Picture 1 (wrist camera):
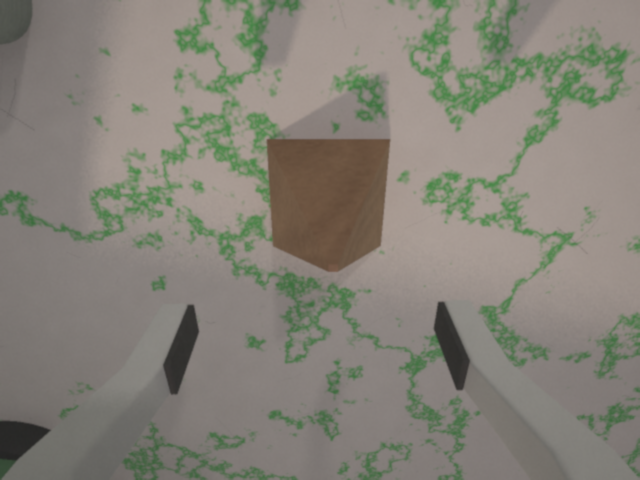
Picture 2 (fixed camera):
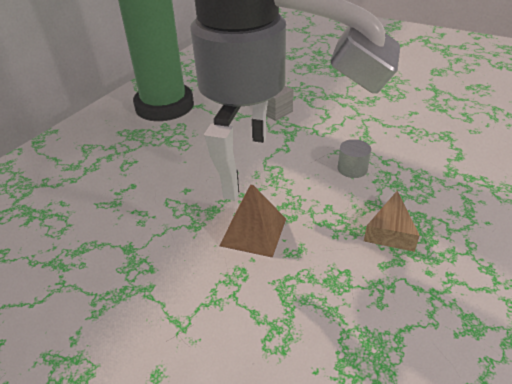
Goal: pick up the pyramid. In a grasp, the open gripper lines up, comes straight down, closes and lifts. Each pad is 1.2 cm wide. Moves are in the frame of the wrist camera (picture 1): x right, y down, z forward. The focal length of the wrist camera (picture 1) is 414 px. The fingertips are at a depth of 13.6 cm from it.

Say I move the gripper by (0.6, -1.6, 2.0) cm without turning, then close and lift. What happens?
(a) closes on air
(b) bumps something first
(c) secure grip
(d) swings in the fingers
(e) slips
c
